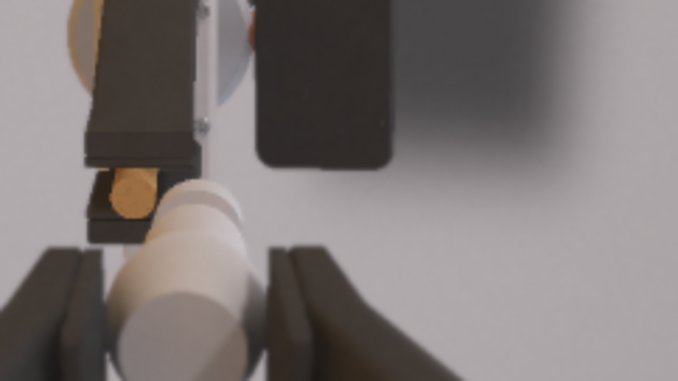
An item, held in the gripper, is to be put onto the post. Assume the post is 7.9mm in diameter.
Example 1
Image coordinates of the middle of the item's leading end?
(198, 222)
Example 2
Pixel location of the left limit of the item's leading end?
(155, 219)
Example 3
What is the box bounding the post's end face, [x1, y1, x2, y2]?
[111, 177, 155, 218]
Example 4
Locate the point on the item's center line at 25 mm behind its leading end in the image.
(194, 256)
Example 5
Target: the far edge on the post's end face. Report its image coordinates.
(132, 219)
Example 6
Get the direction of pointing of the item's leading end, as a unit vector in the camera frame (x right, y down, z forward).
[0.03, -0.08, 1.00]
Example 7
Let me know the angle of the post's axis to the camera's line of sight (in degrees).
18.1
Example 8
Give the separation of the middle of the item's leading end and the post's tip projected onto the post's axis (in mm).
11.3
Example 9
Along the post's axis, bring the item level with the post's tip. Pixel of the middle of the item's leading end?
(197, 201)
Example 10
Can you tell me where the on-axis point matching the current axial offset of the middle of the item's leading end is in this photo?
(130, 218)
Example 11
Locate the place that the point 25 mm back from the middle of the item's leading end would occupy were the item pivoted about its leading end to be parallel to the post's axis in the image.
(200, 278)
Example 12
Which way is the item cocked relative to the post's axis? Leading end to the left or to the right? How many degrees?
2.6° right
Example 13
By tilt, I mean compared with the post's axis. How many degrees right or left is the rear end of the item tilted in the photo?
2.6° left.
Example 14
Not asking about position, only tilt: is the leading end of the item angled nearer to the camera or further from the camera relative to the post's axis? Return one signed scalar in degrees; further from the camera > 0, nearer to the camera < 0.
7.5
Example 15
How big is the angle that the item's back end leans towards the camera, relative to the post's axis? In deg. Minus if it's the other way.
7.5
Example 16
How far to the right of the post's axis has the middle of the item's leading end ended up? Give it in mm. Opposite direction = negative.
11.5
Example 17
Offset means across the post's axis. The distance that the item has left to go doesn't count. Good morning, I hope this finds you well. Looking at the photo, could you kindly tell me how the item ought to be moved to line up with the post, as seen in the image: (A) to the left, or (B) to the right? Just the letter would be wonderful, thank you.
A
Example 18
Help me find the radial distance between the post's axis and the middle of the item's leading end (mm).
11.5
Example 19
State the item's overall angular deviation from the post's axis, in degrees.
7.9
